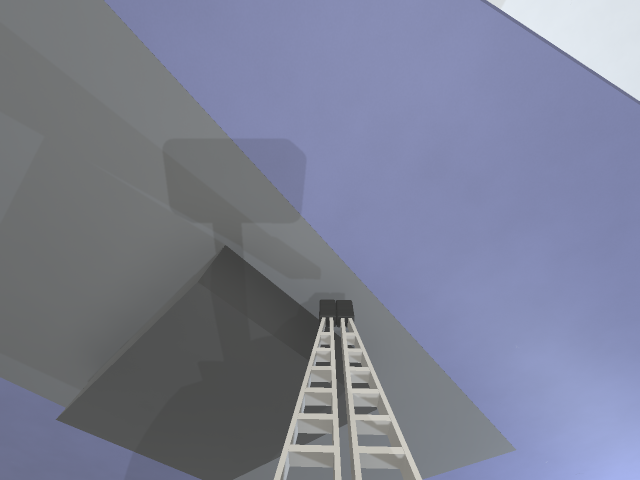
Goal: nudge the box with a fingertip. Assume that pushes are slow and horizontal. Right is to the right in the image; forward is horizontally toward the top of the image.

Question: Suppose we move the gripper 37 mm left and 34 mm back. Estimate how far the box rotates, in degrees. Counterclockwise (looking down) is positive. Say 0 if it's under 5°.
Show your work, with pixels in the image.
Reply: The push goes from (335, 304) to (280, 342).
In the image, it goes mostly left.
The center of mass is at (221, 387). Projected to the push's height, it's at (225, 377).
The push's line passes through the center of mass.
Pushing left, through the center of mass, slides it with almost no turn.
Answer: 0

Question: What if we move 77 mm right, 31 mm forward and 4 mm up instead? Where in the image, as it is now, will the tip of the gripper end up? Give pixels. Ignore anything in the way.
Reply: (475, 267)

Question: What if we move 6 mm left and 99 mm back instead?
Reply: (324, 399)
